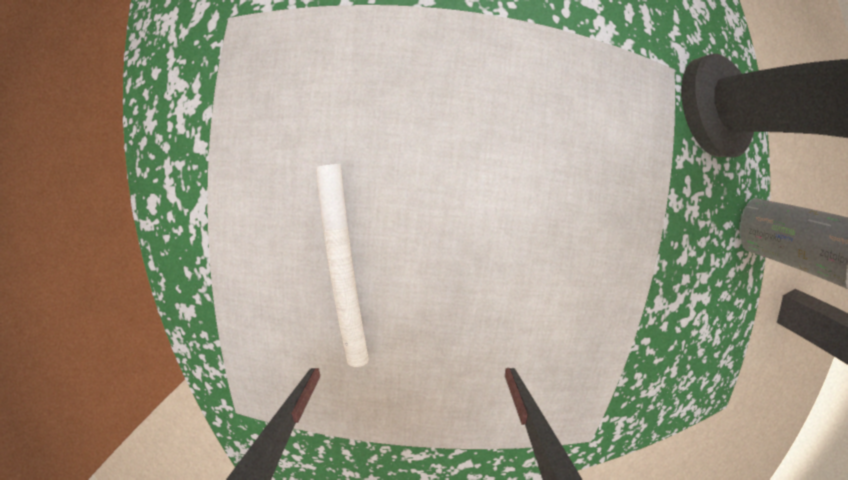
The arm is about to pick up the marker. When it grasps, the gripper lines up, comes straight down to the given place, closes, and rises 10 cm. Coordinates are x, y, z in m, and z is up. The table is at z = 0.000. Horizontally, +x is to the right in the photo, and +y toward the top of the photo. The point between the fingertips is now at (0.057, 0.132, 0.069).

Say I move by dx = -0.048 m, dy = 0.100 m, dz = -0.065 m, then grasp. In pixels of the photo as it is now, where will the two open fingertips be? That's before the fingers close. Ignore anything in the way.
(272, 182) and (416, 174)

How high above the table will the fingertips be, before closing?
0.004 m

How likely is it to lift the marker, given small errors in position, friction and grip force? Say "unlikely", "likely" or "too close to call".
likely

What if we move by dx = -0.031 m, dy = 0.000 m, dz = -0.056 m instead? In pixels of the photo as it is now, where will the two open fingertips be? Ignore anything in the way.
(301, 324) and (441, 326)

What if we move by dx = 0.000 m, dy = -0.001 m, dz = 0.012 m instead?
(314, 386) and (509, 386)
